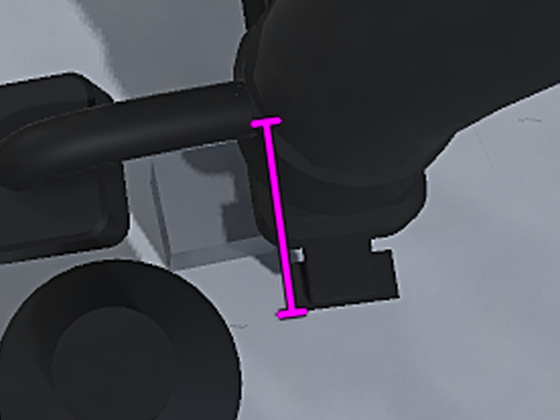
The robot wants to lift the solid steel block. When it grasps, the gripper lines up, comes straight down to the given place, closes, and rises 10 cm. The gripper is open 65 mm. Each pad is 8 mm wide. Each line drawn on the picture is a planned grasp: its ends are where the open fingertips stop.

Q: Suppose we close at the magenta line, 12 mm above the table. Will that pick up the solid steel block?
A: Yes
